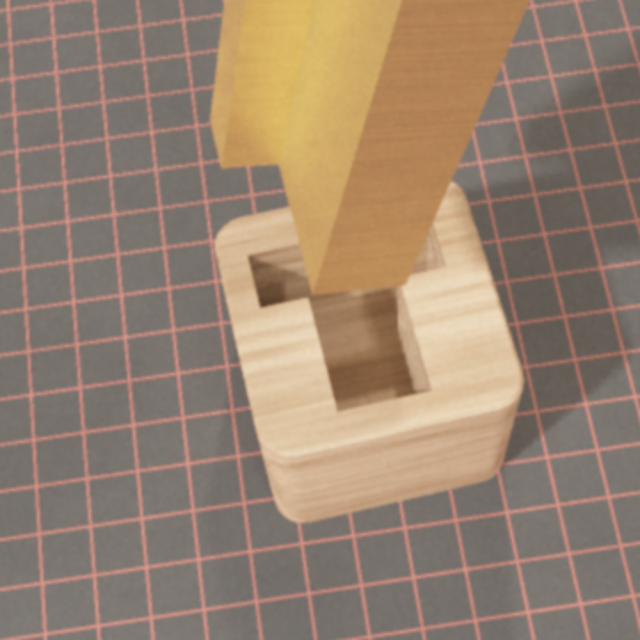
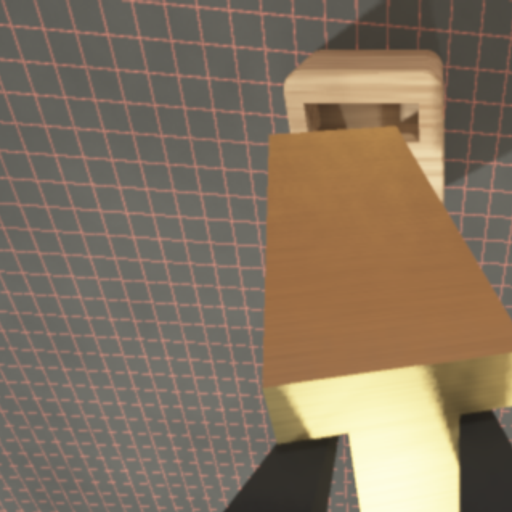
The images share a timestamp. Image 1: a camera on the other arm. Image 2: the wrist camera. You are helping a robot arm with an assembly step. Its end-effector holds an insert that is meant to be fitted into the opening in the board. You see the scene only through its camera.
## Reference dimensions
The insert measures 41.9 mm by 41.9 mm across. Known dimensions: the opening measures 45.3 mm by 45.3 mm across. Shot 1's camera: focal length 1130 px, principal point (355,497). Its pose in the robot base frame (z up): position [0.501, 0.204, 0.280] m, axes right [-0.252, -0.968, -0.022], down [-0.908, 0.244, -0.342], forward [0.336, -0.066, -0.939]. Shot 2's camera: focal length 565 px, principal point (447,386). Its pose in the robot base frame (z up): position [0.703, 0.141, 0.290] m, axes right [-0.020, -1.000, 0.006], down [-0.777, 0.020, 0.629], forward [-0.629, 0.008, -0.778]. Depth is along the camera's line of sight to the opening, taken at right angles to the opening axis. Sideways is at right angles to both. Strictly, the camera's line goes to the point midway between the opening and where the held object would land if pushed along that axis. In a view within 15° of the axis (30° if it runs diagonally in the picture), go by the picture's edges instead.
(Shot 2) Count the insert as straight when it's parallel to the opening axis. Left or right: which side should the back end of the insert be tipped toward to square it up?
Left

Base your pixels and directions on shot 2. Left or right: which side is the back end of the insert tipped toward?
Right

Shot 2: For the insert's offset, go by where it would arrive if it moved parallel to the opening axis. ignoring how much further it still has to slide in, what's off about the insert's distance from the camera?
it's too close

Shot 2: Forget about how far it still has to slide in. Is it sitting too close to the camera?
Yes

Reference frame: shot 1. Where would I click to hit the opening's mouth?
(361,315)

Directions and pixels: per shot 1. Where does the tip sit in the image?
(334,199)

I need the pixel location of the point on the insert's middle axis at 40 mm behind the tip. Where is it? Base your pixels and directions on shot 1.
(378,51)

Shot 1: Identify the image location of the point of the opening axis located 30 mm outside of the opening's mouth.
(358,244)

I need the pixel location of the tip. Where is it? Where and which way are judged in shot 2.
(341,192)

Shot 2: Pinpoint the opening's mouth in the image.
(366,162)

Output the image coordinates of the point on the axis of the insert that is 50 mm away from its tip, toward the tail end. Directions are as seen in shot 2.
(356,255)

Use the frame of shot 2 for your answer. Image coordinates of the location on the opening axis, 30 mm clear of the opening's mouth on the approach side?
(357,187)

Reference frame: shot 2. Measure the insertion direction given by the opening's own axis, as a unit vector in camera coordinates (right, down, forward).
[-0.01, -0.63, 0.78]

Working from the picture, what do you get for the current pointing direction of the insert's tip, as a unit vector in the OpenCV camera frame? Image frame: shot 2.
[-0.23, -0.62, 0.75]

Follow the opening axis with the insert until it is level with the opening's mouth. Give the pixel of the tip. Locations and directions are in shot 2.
(356,154)

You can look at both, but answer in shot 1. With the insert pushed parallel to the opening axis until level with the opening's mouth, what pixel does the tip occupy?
(342,308)

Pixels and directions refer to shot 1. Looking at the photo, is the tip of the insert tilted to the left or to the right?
To the left.

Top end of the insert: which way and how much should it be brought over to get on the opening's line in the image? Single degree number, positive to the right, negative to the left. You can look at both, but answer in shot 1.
-13°
